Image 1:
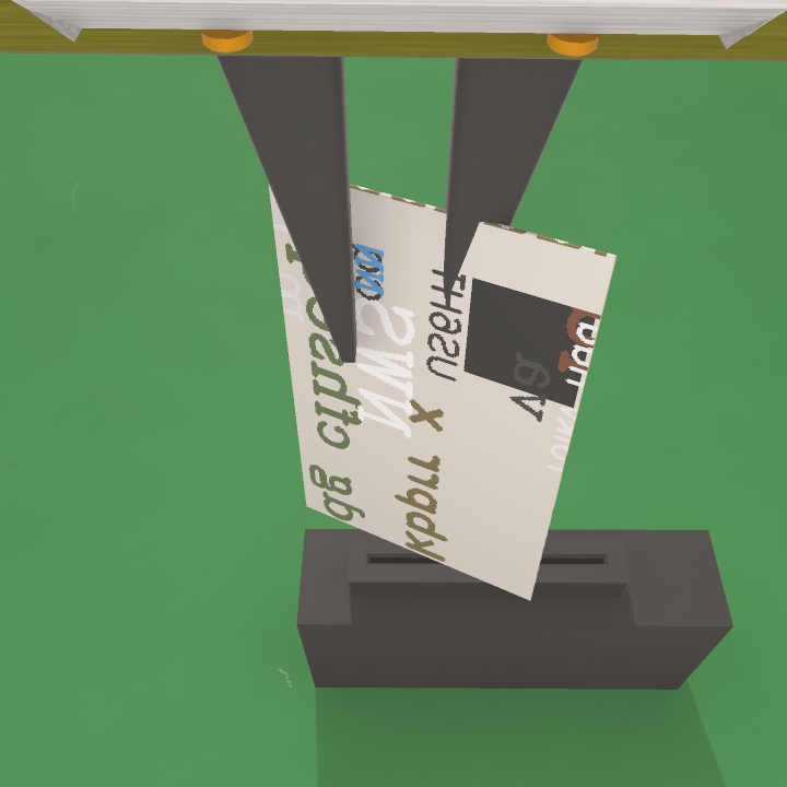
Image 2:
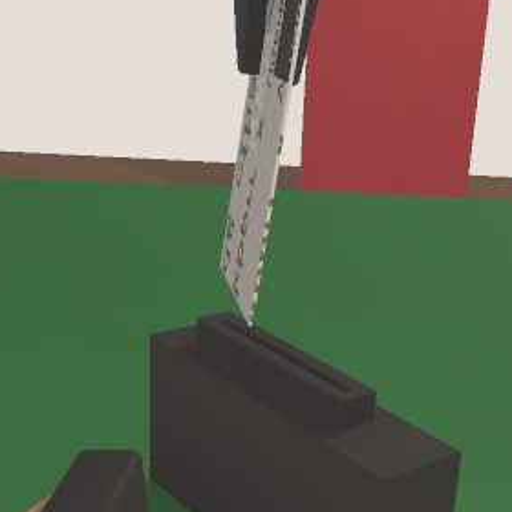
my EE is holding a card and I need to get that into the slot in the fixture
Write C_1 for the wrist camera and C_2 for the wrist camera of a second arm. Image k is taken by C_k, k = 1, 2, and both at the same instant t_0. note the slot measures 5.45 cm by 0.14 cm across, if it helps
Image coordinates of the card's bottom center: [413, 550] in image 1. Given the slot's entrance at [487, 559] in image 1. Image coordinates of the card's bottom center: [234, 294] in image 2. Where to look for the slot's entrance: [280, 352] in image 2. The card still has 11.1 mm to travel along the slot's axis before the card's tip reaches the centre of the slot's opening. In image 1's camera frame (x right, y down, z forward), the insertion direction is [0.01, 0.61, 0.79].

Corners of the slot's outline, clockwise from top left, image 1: [373, 556], [600, 557], [601, 562], [373, 562]
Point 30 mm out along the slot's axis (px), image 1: [499, 493]
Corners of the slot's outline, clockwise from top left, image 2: [221, 321], [226, 320], [347, 387], [342, 388]
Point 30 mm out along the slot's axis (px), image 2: [286, 240]
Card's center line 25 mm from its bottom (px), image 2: [249, 201]
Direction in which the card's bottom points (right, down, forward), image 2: [-0.21, 0.93, 0.30]
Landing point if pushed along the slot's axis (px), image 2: [233, 333]
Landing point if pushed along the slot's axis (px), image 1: [413, 571]
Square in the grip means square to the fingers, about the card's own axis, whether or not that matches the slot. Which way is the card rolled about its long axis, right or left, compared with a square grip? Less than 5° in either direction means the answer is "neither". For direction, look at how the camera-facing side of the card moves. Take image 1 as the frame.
Left
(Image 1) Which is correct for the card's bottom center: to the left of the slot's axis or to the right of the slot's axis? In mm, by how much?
Left, 16.6 mm
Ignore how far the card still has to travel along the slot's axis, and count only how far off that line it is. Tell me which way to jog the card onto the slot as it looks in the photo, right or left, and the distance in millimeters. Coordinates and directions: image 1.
Right, 16.6 millimeters
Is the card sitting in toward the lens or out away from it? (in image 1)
in
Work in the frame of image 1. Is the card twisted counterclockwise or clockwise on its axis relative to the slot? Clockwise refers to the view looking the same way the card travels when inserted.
Clockwise
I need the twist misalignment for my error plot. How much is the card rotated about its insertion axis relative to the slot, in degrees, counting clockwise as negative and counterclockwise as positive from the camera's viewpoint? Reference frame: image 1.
-25.9°
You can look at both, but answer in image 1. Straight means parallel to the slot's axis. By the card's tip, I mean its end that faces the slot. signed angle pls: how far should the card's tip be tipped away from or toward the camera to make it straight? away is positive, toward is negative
+7.6°
